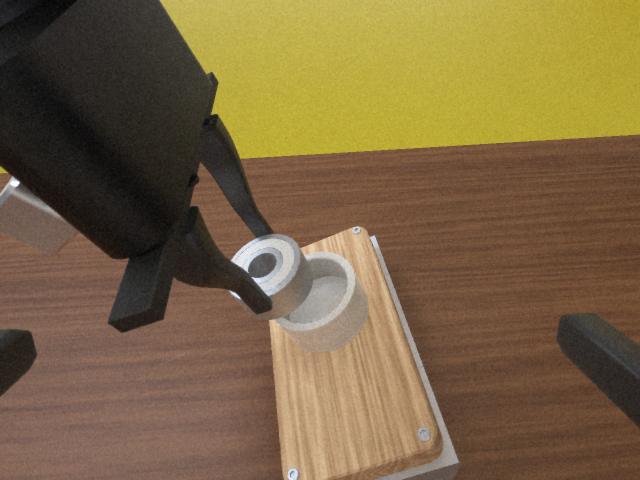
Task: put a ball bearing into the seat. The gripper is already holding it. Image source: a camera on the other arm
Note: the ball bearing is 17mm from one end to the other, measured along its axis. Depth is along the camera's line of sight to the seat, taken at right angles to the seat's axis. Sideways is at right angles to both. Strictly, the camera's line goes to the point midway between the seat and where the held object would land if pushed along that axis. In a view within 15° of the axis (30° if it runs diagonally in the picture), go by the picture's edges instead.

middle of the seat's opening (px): [310, 288]
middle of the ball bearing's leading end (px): [277, 285]
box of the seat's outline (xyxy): [275, 257, 347, 323]
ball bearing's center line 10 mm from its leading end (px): [268, 273]
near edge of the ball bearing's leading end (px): [294, 310]
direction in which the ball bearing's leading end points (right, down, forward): [0.33, 0.63, 0.71]
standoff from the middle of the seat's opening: 10 mm
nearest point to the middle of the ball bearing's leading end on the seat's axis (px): [302, 277]
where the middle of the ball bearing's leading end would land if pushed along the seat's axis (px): [285, 296]
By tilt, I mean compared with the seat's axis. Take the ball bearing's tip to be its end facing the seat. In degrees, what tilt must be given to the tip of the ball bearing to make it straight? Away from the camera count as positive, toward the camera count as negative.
-2°
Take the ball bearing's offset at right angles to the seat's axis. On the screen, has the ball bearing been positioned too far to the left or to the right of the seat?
It has been positioned too far to the left.
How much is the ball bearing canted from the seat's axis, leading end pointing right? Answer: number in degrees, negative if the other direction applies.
-2
